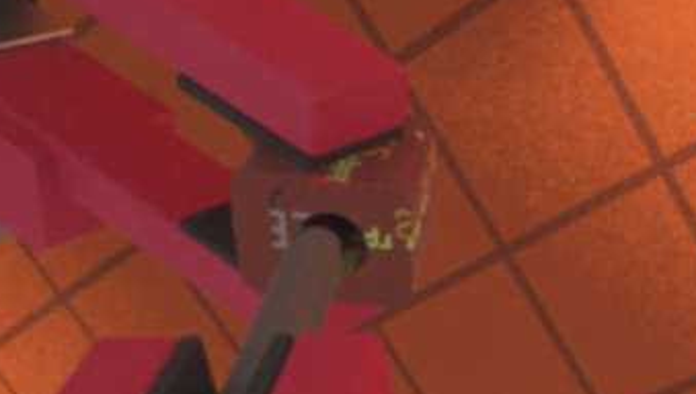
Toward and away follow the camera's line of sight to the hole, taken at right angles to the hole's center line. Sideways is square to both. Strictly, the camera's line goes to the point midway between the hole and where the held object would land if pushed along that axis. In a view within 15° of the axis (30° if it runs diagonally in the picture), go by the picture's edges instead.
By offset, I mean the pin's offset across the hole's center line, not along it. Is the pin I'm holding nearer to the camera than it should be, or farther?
It's nearer than it should be.
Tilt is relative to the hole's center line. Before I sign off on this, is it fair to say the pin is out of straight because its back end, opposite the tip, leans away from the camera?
Yes
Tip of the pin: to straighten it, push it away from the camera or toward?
Away
